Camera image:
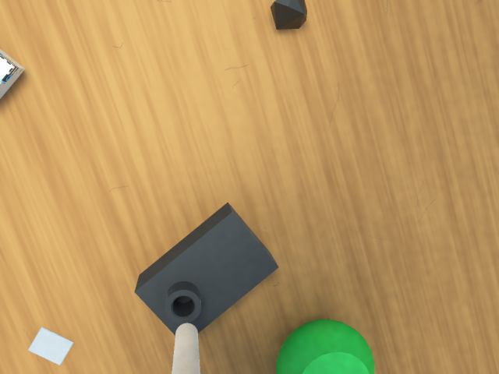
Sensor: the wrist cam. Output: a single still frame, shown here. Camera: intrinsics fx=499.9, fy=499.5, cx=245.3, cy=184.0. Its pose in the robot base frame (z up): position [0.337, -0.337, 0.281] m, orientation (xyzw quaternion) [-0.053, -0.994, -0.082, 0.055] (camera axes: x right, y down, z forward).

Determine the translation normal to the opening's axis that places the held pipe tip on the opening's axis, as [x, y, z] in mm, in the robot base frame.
[1.2, -4.3, 0.0]
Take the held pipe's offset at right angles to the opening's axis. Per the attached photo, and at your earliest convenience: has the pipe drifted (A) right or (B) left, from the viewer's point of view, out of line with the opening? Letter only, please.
A
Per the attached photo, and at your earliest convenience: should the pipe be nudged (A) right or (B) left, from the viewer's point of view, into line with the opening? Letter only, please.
B
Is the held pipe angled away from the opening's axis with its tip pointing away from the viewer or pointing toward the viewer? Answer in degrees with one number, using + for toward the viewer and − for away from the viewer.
-9.4
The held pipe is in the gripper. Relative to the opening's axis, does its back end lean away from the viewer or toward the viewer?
toward
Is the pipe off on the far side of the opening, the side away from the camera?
Yes
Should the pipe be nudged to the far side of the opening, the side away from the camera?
No
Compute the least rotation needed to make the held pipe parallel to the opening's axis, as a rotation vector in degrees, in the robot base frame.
[-9, 1, 0]
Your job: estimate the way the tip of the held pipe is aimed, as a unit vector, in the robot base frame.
[0.01, 0.16, -0.99]
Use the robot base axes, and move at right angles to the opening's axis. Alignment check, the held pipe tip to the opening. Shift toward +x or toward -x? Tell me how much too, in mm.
+x, 1.2 mm
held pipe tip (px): (186, 334)
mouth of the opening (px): (183, 307)
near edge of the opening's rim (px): (183, 296)
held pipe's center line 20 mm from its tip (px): (186, 347)
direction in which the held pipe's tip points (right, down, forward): [-0.11, 0.01, 0.99]
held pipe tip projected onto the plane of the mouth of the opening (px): (186, 314)
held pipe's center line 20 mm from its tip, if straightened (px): (186, 355)
